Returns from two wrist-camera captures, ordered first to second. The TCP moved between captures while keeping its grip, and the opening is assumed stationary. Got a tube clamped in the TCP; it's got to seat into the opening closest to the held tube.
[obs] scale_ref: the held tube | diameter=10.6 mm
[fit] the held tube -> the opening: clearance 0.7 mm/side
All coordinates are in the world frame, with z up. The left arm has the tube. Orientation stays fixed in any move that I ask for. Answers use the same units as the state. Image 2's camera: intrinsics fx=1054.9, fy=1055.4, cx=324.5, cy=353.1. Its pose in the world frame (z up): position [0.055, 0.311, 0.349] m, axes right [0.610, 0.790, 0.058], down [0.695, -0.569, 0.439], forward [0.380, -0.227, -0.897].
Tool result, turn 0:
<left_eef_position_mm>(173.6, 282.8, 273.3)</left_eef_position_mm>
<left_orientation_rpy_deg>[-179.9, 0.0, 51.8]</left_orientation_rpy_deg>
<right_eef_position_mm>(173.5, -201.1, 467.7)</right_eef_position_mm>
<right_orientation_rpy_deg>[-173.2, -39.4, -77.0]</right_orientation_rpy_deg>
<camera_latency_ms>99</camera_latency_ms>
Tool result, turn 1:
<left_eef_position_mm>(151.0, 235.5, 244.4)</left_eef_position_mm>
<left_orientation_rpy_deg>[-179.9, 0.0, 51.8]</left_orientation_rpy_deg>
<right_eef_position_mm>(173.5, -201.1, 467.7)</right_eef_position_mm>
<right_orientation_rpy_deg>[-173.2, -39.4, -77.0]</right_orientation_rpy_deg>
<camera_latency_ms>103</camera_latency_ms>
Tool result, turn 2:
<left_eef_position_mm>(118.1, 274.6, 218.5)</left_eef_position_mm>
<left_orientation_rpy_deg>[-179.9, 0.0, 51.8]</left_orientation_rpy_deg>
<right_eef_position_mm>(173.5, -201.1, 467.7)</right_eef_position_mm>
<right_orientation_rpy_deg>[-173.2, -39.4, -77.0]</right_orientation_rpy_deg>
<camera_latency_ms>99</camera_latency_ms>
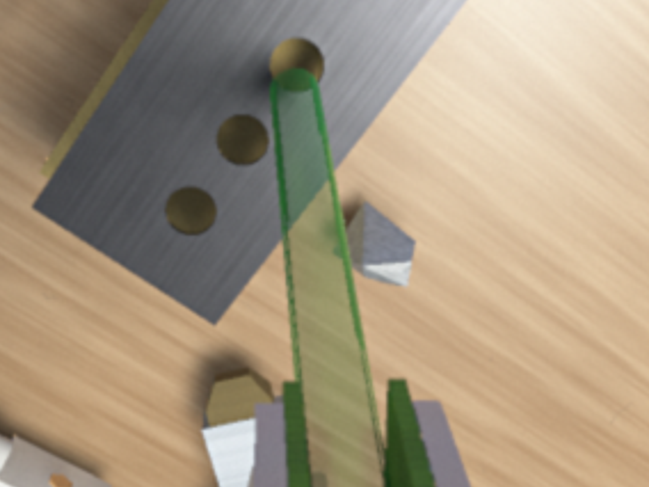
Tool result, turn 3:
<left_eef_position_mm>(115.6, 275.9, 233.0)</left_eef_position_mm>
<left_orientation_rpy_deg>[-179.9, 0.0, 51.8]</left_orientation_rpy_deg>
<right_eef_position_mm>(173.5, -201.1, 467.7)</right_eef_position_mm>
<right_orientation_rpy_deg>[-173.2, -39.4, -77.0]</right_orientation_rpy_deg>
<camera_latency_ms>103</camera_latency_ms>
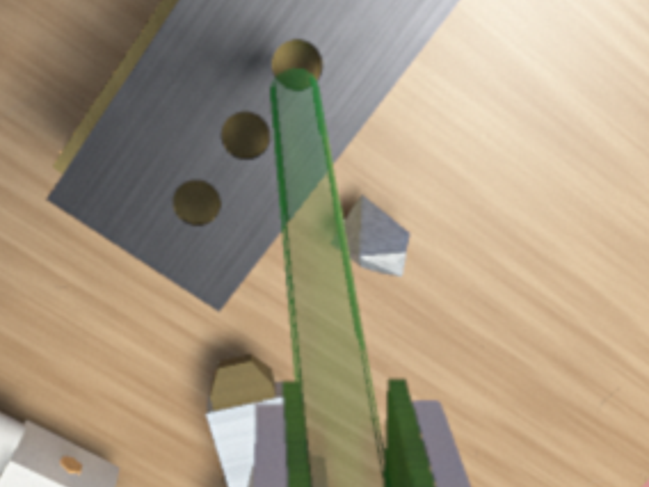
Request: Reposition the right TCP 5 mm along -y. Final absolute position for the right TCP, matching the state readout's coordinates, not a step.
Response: (173.5, -206.1, 467.7)
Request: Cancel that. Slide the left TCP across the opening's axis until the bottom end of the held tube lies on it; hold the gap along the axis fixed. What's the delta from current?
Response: (0.4, 1.6, 0.0)
